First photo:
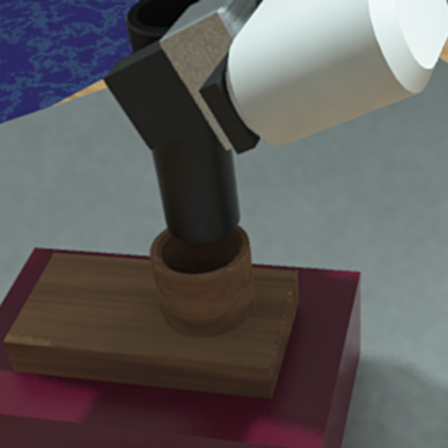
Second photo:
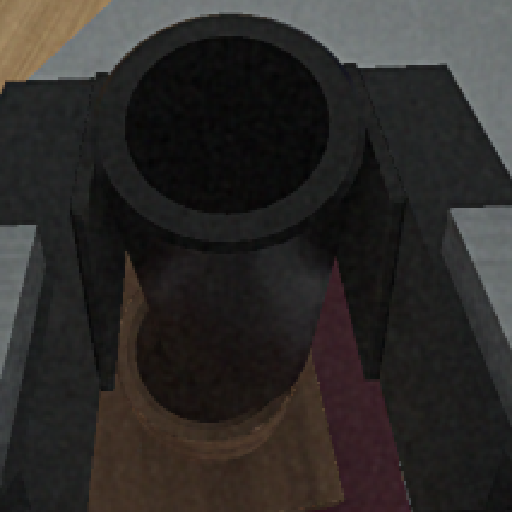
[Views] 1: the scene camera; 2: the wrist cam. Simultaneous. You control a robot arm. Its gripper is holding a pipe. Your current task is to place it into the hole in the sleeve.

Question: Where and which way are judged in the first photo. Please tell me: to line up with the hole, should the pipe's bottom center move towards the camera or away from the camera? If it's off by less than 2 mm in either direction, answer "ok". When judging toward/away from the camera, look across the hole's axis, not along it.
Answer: Towards
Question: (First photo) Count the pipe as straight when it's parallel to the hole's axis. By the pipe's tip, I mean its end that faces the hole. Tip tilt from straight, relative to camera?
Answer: 2° away from the camera.
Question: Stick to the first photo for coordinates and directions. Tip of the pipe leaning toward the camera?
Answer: No
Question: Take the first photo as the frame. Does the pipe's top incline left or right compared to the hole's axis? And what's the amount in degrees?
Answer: 1° left
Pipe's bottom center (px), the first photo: (203, 218)
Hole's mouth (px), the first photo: (199, 246)
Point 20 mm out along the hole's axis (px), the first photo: (192, 197)
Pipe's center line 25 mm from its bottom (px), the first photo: (193, 156)
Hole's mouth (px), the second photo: (208, 345)
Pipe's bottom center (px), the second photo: (237, 334)
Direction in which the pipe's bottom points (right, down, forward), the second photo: [0.05, 0.42, 0.90]
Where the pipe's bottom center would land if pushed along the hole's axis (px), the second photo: (236, 346)
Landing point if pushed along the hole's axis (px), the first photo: (206, 237)
